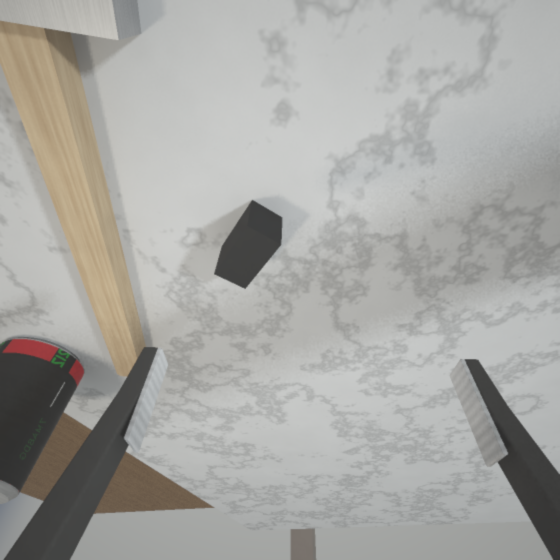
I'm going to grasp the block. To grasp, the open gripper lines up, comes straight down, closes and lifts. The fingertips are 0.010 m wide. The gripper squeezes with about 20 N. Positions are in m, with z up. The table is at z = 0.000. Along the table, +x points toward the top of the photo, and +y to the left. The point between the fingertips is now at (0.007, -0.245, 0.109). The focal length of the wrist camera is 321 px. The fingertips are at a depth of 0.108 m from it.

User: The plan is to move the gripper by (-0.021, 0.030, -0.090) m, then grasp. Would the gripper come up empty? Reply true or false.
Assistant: false
